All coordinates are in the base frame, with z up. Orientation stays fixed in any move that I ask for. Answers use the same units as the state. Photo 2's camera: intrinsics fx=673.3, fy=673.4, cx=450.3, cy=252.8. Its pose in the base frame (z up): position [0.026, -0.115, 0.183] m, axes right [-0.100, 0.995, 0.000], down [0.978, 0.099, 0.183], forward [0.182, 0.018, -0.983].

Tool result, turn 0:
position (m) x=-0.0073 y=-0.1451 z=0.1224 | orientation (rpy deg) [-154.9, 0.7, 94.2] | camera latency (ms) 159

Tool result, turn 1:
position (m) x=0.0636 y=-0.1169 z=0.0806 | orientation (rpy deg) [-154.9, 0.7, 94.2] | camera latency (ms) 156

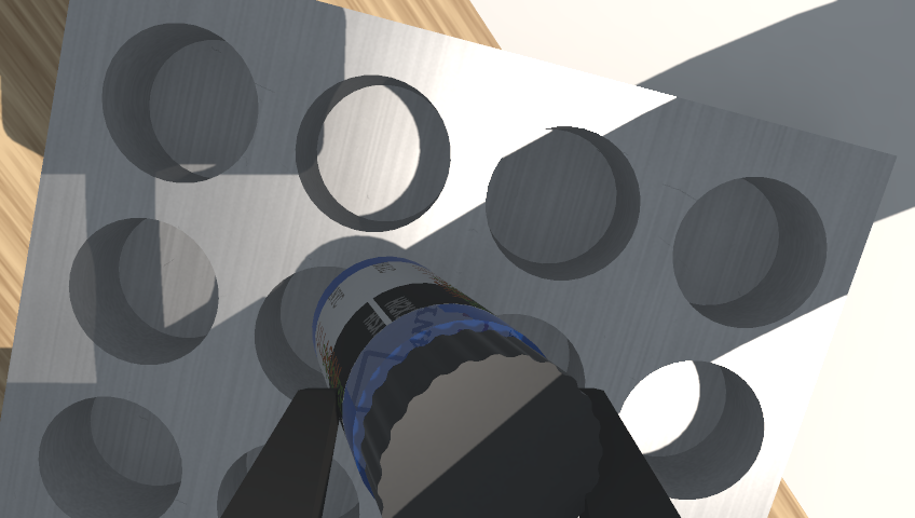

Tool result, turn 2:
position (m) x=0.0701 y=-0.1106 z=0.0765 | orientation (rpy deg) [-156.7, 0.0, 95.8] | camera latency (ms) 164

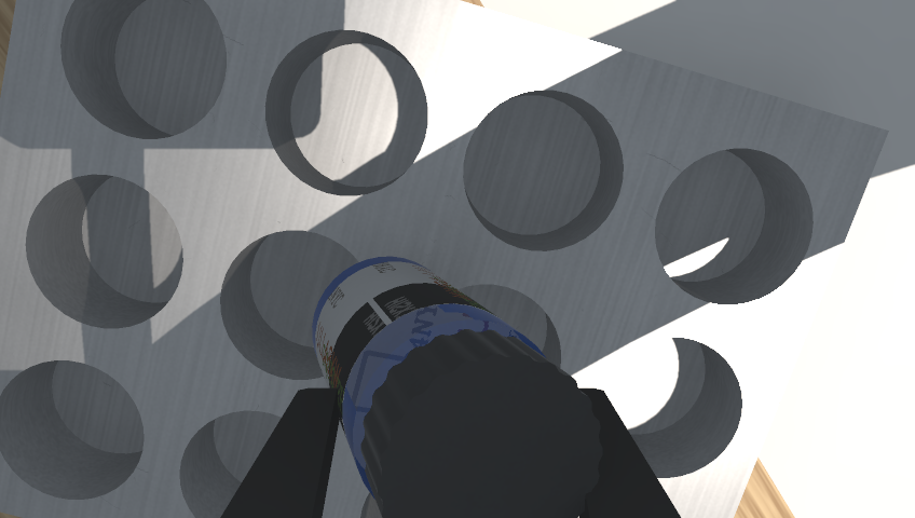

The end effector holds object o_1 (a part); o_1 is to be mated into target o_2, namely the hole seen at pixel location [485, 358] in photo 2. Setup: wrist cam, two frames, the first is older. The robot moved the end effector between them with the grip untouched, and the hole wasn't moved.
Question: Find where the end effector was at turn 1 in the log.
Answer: x=0.0636 y=-0.1169 z=0.0806
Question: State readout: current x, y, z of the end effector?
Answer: x=0.0701 y=-0.1106 z=0.0765
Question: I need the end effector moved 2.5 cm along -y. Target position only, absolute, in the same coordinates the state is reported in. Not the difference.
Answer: x=0.0701 y=-0.1356 z=0.0765
